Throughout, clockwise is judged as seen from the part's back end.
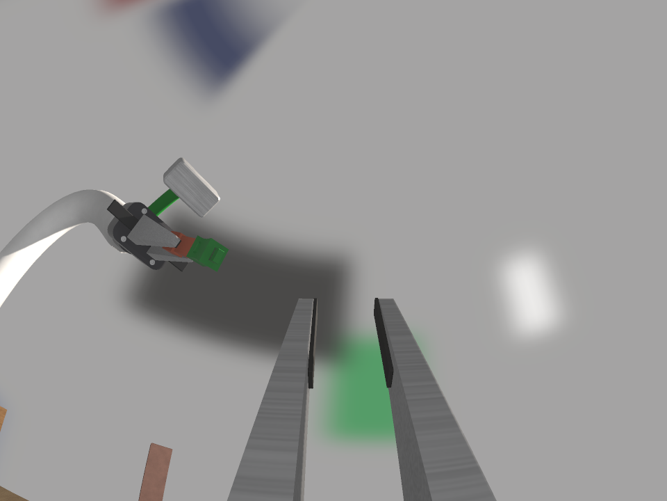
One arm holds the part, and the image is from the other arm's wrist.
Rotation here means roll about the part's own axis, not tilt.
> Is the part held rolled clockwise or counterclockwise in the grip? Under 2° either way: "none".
Clockwise

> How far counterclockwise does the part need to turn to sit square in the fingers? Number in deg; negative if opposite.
8
